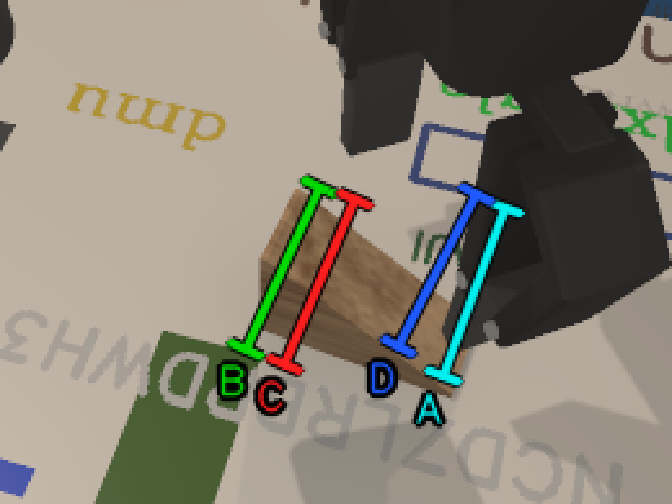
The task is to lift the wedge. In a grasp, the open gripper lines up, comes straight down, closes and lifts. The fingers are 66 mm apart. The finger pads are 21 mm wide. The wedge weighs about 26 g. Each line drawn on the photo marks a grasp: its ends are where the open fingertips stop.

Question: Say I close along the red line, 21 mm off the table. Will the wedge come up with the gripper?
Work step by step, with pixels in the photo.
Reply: Open fingertips: (284, 364) and (354, 199)
Way in: clear.
The fingers overlap it by 20 mm from their tips.
Width at the pads: 28 mm
Once gripped, the pads press on it head-on.
Weight: about 26 g
Center of mass: (344, 296), 9 mm horizontally from the middle of where it's gripped
The pads can hold that.
Answer: Yes
